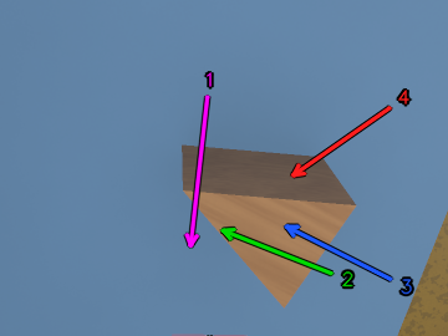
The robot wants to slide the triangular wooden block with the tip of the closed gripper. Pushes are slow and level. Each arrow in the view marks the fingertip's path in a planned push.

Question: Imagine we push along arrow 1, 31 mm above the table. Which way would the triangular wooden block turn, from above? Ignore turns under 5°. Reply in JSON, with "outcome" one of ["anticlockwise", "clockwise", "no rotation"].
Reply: {"outcome": "anticlockwise"}
